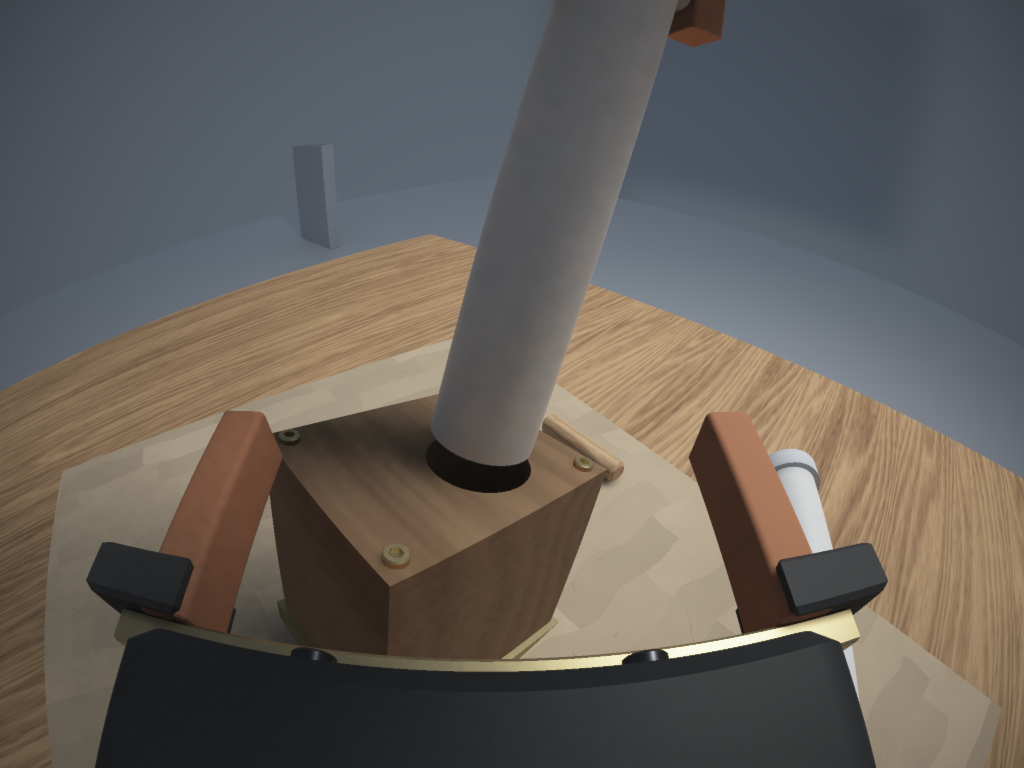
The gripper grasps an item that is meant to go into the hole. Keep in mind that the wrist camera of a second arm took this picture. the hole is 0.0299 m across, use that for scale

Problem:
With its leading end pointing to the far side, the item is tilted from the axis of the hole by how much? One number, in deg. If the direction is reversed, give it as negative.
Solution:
-1

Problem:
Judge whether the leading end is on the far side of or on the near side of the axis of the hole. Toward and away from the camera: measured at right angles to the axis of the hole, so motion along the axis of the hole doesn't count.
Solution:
far side

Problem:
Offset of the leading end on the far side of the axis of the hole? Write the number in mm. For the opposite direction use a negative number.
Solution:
1.6
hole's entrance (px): [478, 460]
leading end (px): [480, 438]
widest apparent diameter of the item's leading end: 93 px
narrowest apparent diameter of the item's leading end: 44 px
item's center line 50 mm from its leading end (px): [534, 262]
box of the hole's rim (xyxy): [425, 433, 530, 492]
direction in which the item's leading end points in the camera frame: [-0.28, 0.89, 0.35]
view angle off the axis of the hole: 58°
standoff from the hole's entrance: 6.1 mm
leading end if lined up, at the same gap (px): [482, 442]
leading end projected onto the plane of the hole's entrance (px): [477, 457]
